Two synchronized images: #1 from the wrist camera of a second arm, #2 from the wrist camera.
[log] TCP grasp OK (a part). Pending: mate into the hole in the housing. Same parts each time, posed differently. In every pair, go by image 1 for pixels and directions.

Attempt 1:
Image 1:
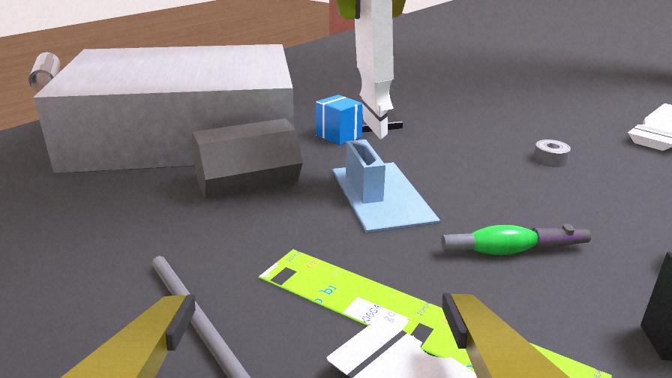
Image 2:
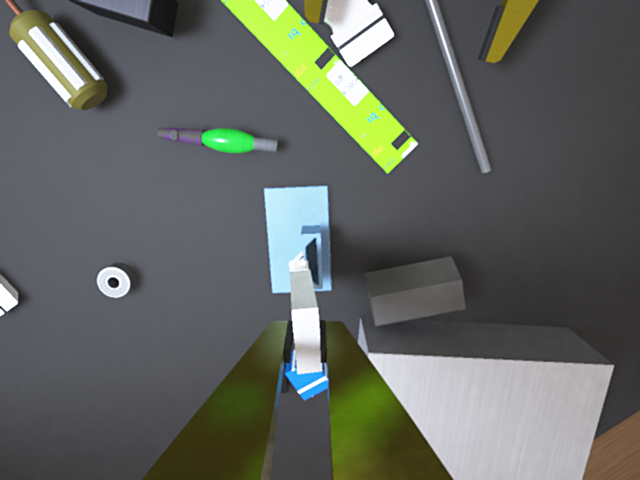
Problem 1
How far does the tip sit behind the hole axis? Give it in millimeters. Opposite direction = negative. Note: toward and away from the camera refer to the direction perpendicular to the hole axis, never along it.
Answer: 5
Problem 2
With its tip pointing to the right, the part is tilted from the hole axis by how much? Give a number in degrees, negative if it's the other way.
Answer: 5
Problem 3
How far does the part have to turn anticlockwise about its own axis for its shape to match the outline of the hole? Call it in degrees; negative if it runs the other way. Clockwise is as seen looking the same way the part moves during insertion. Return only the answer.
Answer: -1
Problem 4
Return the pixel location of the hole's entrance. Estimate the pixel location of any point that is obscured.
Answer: [365, 152]

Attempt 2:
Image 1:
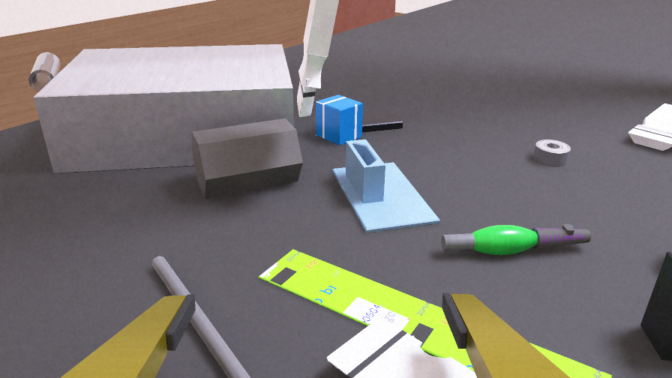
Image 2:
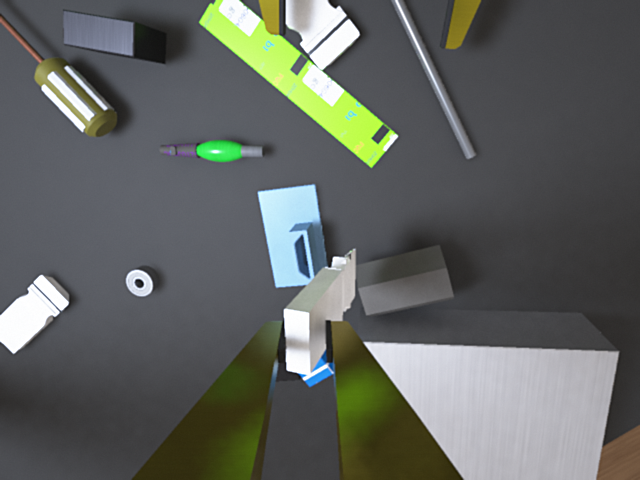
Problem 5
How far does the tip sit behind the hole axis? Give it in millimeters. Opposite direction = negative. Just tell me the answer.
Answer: -5
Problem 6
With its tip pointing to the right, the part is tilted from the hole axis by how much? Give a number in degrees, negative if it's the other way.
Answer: -11
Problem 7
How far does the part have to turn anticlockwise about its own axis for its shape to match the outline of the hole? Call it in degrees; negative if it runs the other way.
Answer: 8
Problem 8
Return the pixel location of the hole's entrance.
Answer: [365, 152]

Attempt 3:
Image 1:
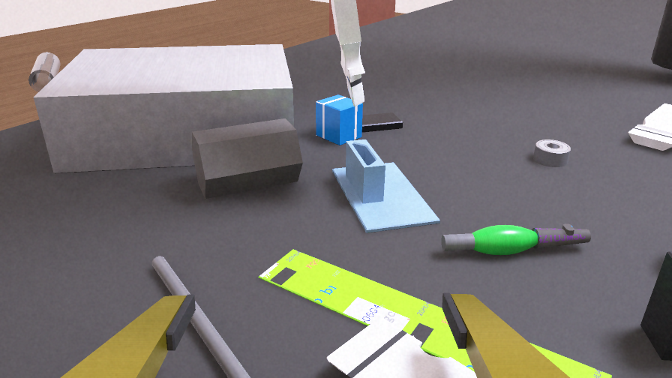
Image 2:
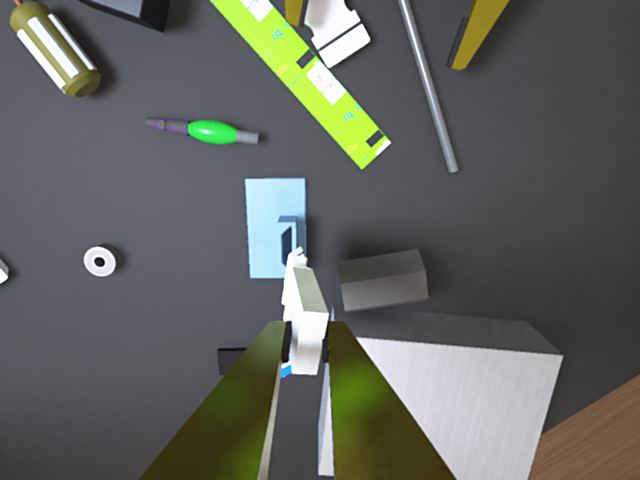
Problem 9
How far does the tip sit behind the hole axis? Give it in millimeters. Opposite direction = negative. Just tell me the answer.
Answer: 1
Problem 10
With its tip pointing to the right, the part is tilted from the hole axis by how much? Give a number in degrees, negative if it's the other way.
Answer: 9
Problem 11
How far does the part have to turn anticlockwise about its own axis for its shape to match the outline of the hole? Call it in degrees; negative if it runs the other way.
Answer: 10
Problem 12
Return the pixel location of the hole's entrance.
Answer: [365, 152]

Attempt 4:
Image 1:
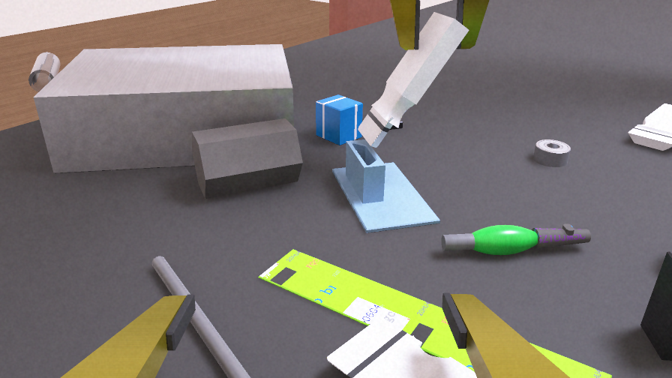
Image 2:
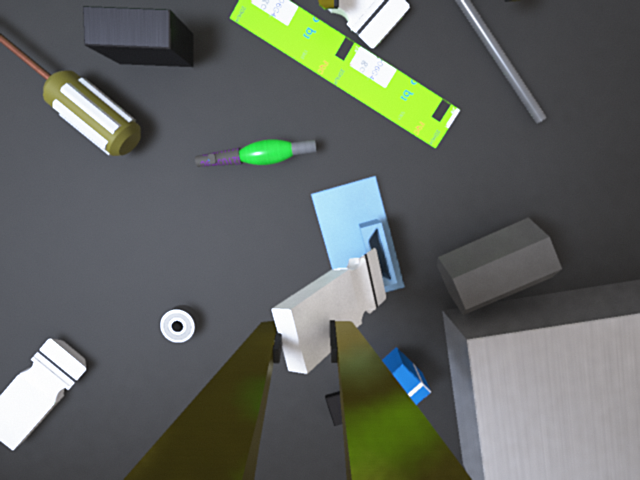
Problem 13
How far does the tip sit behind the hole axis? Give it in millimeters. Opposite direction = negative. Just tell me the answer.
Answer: 8
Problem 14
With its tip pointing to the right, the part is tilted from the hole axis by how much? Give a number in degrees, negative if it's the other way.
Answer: -32
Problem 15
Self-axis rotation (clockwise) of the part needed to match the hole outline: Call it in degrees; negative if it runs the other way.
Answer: -4
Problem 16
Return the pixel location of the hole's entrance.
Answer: [365, 152]

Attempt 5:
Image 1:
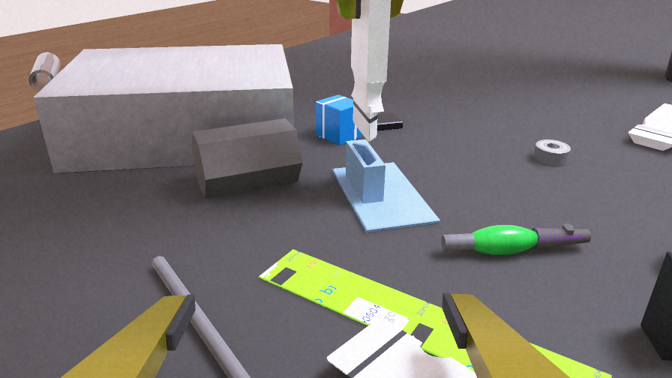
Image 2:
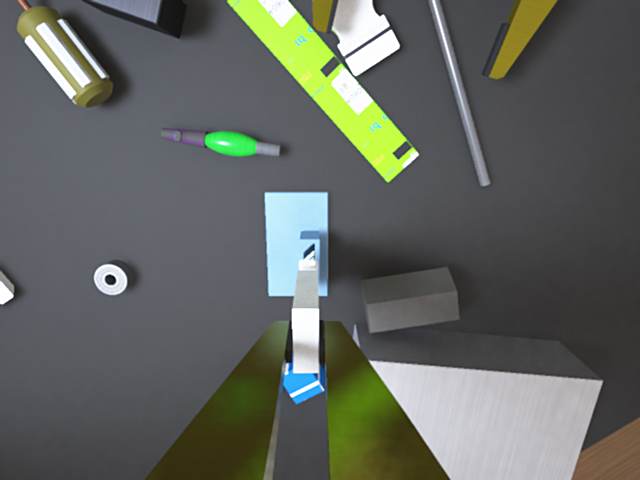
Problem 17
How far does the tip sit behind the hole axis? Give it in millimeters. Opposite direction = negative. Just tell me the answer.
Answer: 0
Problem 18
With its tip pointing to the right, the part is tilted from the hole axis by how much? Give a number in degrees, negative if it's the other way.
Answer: 0
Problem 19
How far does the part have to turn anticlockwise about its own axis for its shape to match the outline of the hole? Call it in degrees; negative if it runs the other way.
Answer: 0
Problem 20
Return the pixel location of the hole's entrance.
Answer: [365, 152]
